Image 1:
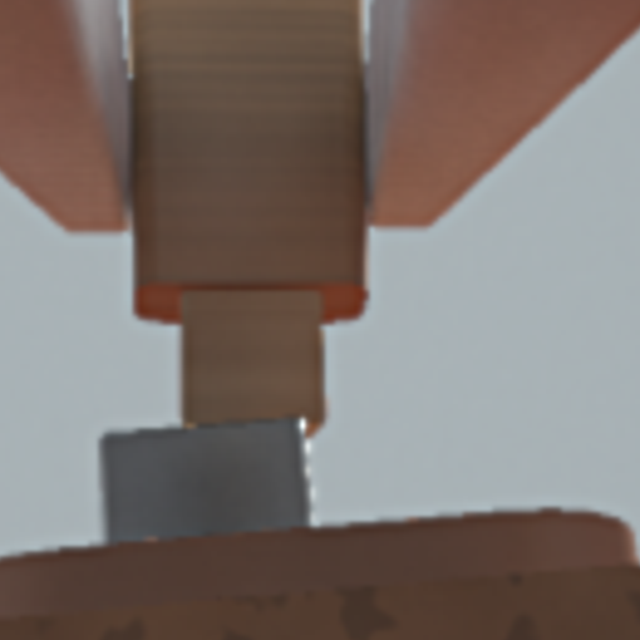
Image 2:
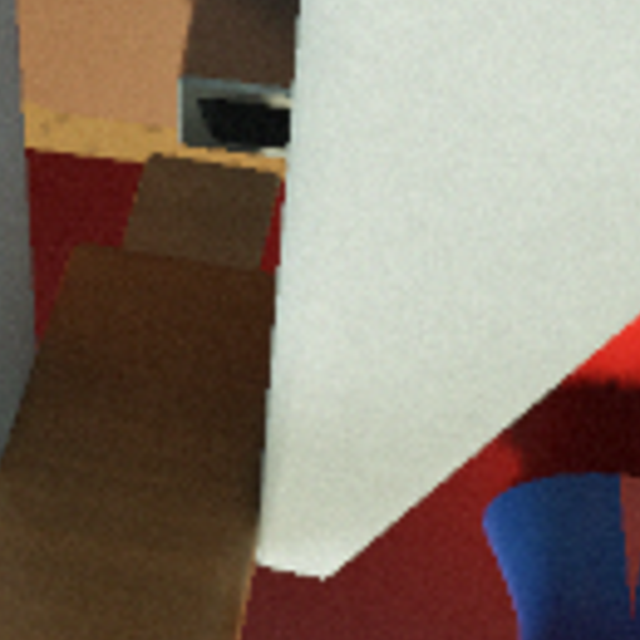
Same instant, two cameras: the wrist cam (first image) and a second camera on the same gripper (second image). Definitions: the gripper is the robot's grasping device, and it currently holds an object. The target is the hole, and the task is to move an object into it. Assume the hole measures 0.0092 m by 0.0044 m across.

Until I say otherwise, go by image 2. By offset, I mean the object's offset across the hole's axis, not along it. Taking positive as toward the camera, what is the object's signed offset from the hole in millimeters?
-4.4 mm
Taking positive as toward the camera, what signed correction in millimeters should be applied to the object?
+4.4 mm
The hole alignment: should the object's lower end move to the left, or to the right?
Right
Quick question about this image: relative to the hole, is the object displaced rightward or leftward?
It's displaced leftward.
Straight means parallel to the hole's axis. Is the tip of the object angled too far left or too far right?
Too far right
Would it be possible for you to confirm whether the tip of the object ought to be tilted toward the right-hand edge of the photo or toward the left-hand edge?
It ought to be tilted toward the left-hand edge.
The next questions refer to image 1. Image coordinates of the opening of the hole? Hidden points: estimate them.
(202, 441)
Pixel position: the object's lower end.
(252, 433)
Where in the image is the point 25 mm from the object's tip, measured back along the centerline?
(246, 82)
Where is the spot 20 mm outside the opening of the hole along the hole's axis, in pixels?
(179, 144)
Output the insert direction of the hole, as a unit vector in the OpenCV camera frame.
[0.08, 0.89, -0.45]
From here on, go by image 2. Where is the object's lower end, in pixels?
(214, 180)
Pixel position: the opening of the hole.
(267, 126)
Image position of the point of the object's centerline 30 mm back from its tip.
(107, 587)
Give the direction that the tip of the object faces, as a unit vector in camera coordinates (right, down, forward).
[0.23, -0.87, 0.43]
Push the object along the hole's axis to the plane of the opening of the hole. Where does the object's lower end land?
(218, 160)
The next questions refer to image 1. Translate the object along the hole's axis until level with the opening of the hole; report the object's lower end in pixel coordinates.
(254, 459)
